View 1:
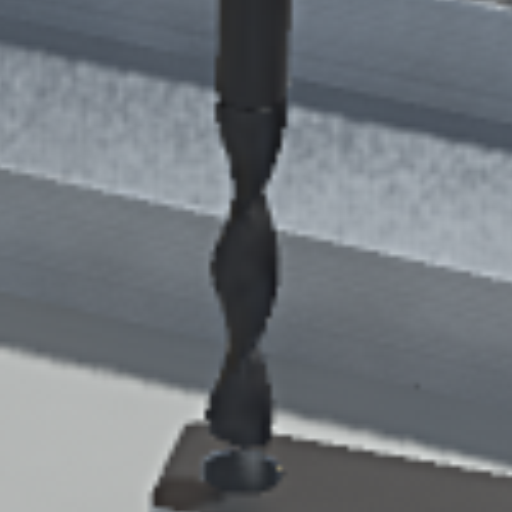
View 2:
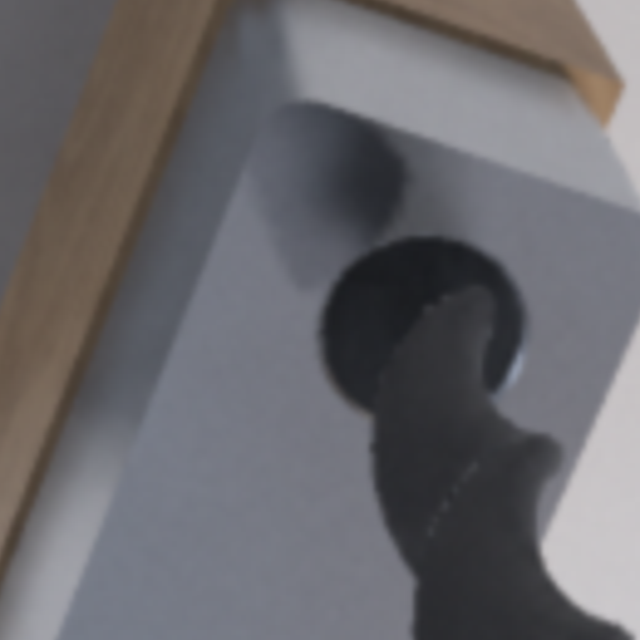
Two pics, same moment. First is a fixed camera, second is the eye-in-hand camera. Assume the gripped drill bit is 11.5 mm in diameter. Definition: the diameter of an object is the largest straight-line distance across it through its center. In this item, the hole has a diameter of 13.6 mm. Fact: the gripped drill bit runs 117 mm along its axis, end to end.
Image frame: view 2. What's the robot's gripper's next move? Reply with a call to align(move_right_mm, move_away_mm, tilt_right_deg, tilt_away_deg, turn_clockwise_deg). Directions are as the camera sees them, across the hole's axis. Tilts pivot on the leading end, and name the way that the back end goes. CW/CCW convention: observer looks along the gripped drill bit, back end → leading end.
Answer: align(-0.3, 0.8, 1, 2, 0)
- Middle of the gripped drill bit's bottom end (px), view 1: [238, 437]
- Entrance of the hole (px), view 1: [241, 471]
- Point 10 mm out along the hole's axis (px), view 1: [244, 421]
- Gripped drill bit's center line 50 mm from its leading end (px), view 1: [248, 176]
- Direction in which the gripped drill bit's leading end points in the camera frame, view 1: [-0.01, 0.76, 0.65]
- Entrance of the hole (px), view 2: [422, 333]
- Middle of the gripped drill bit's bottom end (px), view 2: [435, 356]
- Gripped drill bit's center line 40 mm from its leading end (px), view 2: [503, 587]
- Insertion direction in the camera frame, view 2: [0.00, -0.32, 0.95]
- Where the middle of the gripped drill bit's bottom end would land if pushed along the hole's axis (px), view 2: [423, 321]
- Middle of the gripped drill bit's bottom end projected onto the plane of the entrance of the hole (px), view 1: [235, 471]

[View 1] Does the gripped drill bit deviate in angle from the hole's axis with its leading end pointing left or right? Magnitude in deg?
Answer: Right, 2°

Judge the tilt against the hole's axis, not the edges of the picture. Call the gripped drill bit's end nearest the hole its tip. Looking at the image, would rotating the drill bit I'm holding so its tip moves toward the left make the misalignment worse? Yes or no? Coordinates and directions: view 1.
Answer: No

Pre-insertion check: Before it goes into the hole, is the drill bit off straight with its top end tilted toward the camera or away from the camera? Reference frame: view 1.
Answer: Its top end is tilted 2° toward the camera.

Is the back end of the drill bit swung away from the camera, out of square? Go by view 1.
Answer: No
